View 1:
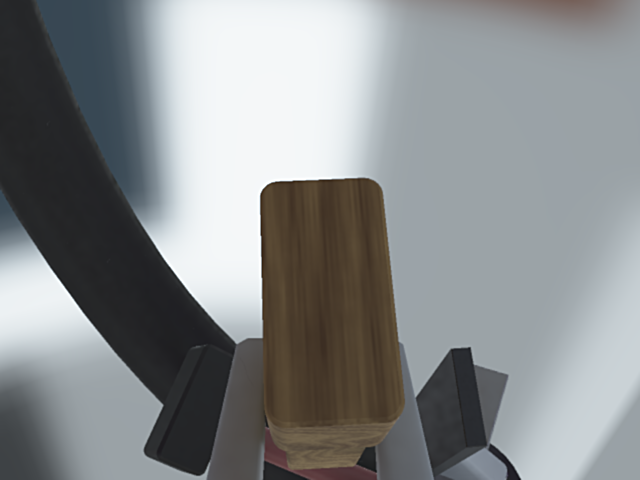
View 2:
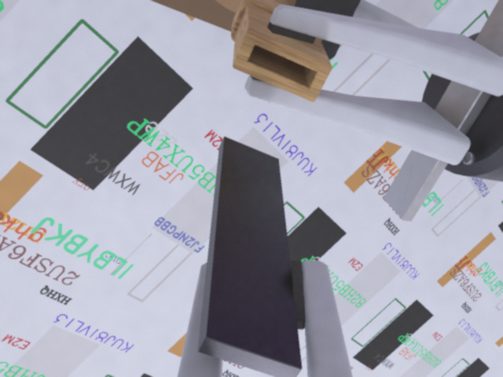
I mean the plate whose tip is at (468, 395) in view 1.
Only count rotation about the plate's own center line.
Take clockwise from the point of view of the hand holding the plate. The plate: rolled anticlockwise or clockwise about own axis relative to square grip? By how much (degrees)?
26 deg clockwise

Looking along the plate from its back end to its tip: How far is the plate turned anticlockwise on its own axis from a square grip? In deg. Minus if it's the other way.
-26

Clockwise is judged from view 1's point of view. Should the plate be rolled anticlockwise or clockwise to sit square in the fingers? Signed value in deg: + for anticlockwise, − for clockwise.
-26

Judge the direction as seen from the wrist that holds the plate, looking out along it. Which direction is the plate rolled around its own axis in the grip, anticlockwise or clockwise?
Clockwise
